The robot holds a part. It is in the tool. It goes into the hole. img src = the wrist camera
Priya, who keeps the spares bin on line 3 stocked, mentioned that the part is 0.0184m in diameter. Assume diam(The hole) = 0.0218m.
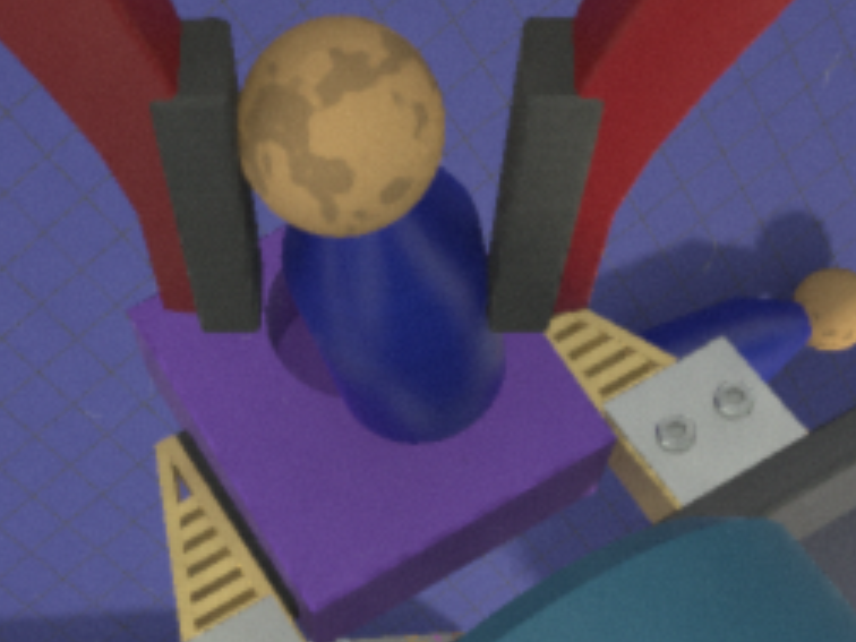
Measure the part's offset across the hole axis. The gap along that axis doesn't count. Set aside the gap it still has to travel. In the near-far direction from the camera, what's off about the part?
It's too near the camera.
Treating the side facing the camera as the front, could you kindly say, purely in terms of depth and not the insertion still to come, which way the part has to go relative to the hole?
Toward the back
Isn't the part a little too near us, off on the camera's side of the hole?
Yes
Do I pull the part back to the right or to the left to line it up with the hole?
left
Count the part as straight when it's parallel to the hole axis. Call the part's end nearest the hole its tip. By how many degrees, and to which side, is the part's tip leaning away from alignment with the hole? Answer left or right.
10.0 degrees, right
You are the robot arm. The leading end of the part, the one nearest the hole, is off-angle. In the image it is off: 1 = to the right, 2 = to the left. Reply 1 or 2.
1
